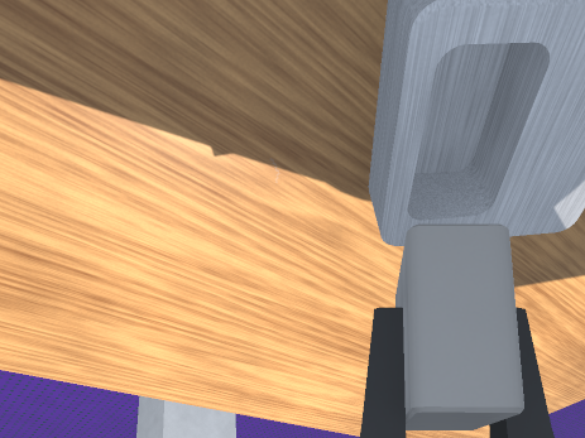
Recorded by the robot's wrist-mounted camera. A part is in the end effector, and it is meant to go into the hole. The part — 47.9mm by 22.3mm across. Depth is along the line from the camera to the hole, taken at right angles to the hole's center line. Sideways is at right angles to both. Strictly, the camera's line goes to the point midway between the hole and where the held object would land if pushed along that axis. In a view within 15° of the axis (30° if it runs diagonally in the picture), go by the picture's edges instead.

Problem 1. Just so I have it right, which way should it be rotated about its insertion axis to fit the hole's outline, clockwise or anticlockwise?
Clockwise

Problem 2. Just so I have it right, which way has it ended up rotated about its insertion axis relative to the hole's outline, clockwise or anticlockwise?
Anticlockwise

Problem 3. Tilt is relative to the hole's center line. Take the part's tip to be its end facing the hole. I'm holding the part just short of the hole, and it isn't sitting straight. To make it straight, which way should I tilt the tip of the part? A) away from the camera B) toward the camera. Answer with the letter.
A

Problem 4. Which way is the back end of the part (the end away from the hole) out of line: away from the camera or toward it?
Away from the camera

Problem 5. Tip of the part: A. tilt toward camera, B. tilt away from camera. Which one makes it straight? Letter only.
B

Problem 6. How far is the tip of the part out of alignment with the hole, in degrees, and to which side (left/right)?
15.5 degrees, right

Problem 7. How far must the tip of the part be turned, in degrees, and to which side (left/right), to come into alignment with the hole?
15.5 degrees, left

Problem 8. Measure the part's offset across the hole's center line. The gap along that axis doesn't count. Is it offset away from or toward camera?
Away

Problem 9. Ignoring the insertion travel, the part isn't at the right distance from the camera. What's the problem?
It's too far from the camera.

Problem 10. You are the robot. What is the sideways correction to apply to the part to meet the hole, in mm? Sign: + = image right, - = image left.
+17.7 mm

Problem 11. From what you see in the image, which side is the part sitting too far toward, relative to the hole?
The left
